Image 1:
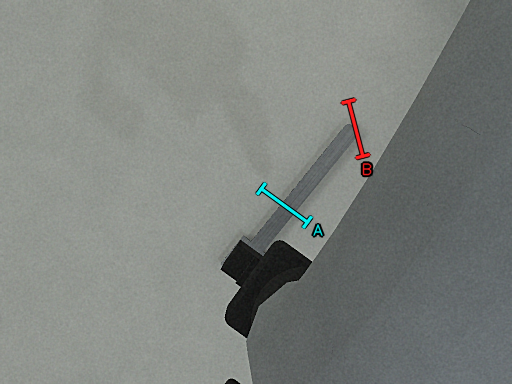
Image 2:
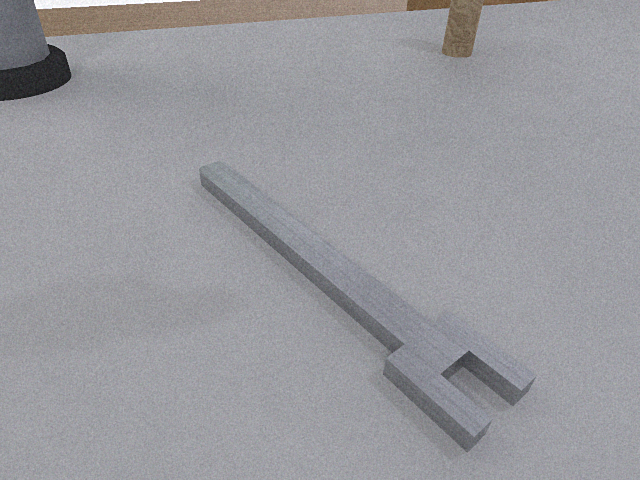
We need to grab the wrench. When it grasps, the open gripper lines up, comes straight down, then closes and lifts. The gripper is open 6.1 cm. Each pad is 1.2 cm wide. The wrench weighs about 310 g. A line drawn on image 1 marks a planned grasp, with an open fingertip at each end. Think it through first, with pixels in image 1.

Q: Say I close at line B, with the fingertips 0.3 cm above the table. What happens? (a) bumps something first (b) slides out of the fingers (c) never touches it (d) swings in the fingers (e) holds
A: Open fingertips: [348, 101] and [362, 156]
Way in: clear.
The fingers overlap it by 0.7 cm from their tips.
They meet a corner or a slope.
That's too steep for friction to hold.
Answer: b
